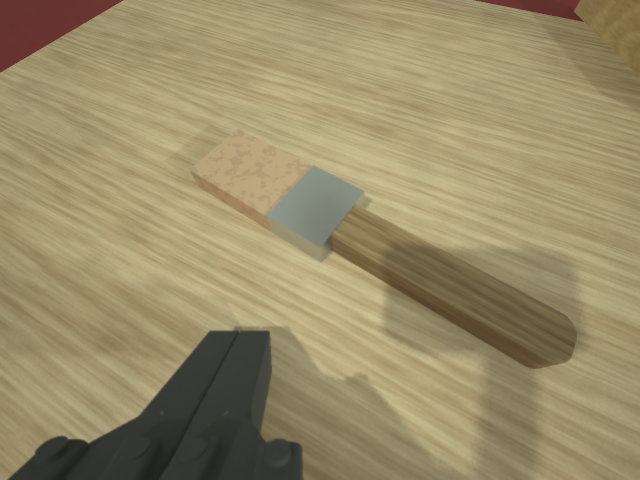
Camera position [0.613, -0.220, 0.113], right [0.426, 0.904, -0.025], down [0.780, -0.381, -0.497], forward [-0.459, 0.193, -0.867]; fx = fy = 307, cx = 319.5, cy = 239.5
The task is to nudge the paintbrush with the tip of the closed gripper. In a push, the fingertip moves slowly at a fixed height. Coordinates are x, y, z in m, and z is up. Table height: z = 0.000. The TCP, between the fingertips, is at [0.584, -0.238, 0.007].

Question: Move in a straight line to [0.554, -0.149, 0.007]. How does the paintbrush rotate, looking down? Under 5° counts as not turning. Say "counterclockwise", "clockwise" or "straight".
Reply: counterclockwise
